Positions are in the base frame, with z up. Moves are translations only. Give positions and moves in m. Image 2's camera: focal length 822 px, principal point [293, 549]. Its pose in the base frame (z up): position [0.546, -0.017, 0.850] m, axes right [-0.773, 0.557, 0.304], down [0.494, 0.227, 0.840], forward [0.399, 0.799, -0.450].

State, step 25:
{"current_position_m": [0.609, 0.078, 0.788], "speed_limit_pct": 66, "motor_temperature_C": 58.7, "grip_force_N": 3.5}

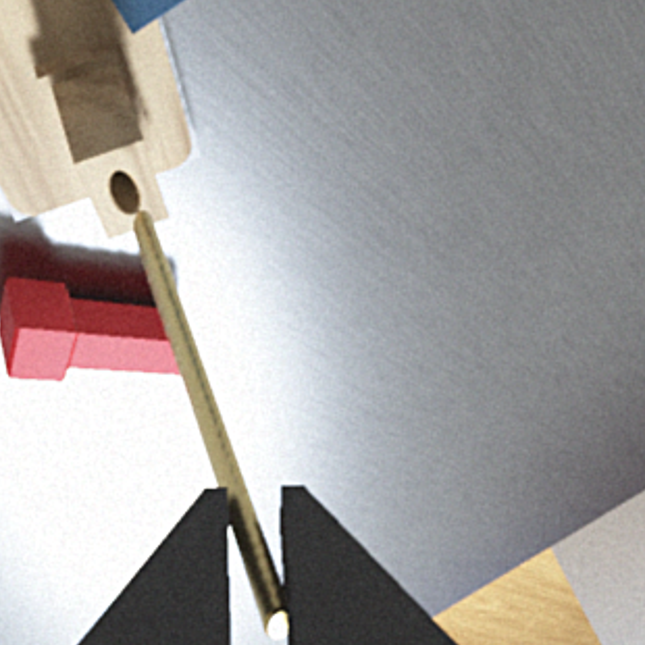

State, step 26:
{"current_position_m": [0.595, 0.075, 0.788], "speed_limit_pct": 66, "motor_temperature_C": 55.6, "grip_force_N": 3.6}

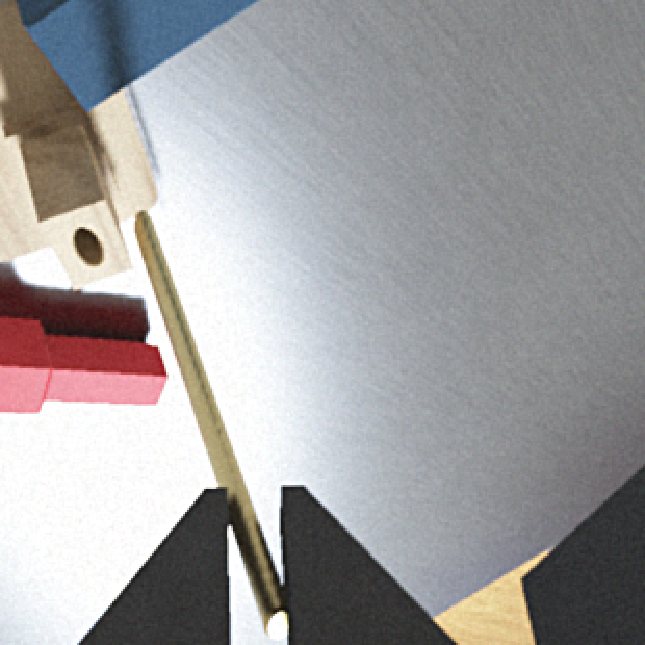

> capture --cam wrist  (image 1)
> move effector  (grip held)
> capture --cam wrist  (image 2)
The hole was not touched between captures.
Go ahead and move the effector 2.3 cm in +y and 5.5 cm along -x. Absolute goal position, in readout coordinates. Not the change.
[0.540, 0.098, 0.788]

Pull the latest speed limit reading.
66%

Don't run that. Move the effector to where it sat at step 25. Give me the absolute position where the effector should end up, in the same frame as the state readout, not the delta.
[0.609, 0.078, 0.788]
